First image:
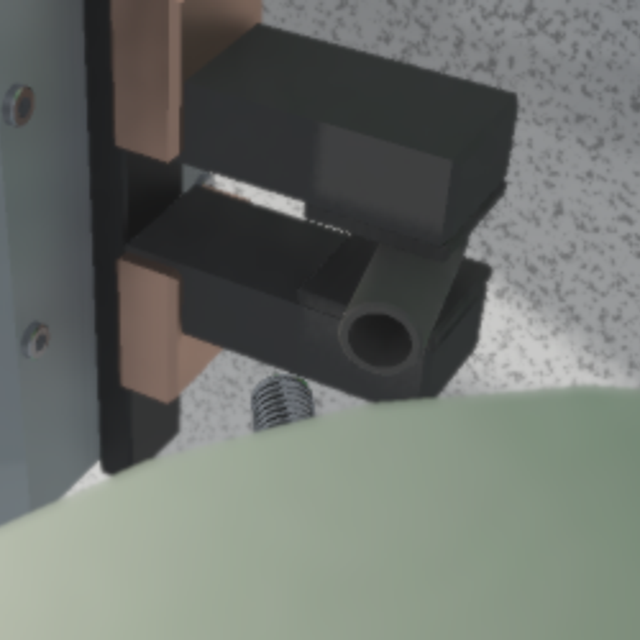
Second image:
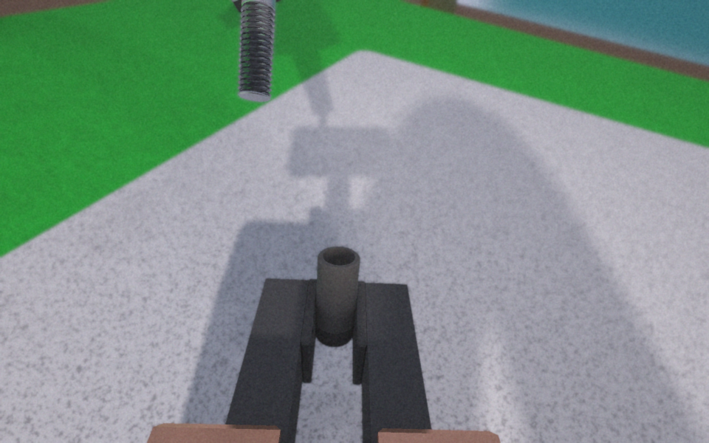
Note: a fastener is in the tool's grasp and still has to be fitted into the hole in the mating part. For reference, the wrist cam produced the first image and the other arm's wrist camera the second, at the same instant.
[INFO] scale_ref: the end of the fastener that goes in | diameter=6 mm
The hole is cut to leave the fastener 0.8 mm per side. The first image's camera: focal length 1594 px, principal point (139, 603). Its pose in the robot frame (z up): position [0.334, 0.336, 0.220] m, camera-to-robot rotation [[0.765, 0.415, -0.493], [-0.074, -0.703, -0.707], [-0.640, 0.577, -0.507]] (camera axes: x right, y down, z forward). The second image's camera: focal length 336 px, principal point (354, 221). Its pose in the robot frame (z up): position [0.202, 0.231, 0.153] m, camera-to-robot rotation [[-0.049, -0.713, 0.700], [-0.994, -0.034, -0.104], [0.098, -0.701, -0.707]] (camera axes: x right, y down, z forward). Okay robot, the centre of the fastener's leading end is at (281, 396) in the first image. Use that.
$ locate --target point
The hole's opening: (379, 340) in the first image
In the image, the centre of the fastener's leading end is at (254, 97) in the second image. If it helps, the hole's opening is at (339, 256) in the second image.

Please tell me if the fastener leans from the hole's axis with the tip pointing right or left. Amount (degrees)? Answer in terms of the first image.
Left, 21 degrees
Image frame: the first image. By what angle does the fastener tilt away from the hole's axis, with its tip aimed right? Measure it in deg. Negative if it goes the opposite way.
-21
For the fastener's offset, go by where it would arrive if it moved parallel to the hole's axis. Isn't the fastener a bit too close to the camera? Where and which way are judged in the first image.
Yes
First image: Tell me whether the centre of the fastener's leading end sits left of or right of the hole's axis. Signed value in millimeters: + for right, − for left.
-6.6
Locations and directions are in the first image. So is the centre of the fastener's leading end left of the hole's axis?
Yes
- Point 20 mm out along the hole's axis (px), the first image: (330, 447)
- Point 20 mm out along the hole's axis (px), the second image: (344, 174)
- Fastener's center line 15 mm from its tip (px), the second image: (258, 11)
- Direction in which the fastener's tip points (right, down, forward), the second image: [-0.07, 0.99, 0.09]
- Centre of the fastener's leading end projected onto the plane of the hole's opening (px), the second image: (263, 256)
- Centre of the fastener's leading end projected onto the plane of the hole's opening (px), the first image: (377, 208)
